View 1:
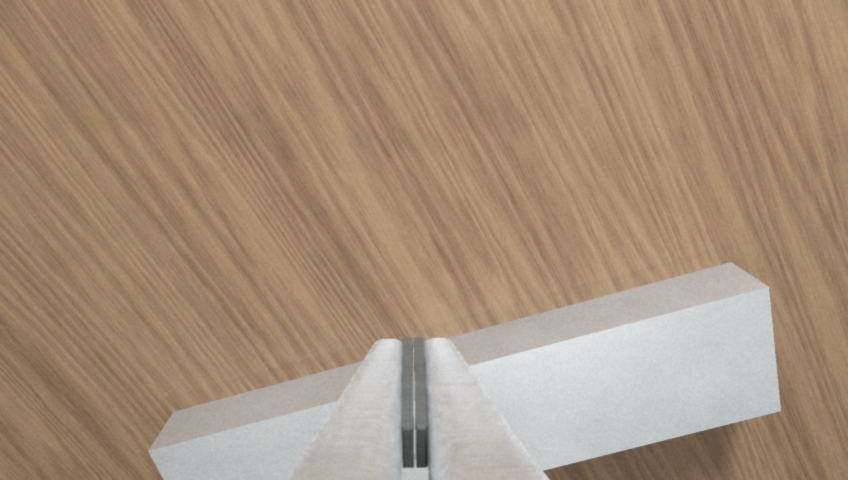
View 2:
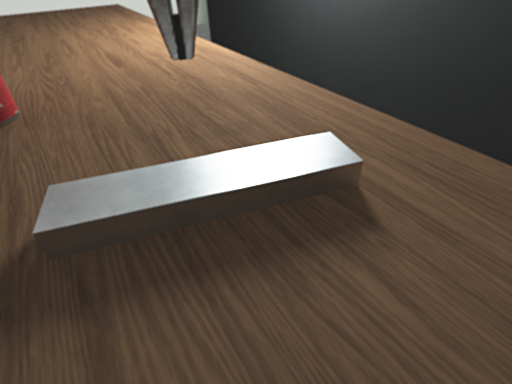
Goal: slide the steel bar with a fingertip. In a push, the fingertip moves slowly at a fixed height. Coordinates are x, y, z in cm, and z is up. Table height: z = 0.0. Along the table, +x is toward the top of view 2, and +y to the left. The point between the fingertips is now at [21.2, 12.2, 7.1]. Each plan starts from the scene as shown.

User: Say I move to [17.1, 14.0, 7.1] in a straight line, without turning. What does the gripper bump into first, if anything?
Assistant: Nothing

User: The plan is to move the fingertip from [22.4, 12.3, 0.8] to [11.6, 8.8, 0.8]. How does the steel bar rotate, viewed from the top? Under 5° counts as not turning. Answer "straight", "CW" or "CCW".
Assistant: CW

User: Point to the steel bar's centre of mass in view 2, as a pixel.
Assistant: [212, 185]

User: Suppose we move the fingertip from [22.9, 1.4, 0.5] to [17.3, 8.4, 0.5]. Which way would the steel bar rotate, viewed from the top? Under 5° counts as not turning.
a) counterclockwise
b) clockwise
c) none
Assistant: b

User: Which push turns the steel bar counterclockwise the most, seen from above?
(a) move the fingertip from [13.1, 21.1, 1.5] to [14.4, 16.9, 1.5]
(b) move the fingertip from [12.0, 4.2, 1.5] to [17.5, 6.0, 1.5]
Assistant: (b)

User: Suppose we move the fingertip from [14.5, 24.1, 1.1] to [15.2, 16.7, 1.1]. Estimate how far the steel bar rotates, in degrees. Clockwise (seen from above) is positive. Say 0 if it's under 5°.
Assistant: 0

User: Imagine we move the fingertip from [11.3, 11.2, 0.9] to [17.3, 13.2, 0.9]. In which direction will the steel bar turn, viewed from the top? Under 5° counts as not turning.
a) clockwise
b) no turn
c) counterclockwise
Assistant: a

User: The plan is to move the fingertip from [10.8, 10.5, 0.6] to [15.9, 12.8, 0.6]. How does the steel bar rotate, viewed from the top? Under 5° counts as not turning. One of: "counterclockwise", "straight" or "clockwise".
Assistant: clockwise

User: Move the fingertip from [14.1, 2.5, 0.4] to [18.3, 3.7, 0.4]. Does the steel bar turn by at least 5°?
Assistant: Yes.

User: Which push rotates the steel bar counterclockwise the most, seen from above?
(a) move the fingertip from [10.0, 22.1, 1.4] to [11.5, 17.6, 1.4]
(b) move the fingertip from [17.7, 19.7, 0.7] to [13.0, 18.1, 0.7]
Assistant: (b)
